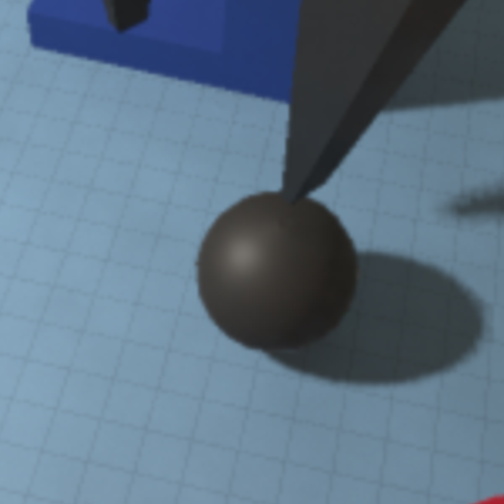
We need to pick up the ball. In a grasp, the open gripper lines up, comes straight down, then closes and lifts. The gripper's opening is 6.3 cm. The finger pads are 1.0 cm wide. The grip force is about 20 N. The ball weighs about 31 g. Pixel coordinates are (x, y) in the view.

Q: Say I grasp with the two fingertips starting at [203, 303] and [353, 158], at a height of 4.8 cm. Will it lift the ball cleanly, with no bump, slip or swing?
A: No
